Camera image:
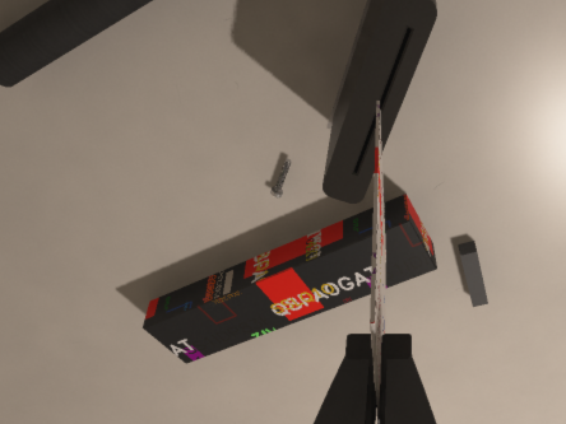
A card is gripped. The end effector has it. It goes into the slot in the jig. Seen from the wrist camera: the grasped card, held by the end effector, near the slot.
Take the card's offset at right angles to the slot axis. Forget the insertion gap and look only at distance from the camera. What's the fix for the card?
Move it toward the camera.
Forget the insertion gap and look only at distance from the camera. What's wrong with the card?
Too far from the camera.
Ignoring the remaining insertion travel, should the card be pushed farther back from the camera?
No.
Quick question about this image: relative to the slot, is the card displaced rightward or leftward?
It's displaced rightward.
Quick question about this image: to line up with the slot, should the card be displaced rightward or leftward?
It should be displaced leftward.
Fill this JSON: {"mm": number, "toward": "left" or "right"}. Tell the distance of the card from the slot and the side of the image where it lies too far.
{"mm": 1.8, "toward": "right"}
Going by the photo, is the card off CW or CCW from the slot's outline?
It's off 22.0° CCW.
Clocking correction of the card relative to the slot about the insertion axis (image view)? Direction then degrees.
CW 22.0 deg
